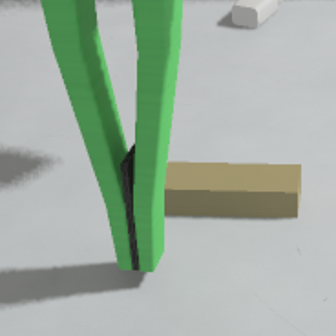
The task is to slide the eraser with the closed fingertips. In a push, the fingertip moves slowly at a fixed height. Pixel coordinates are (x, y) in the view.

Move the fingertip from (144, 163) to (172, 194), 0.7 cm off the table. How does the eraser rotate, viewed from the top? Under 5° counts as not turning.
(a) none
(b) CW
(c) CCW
c
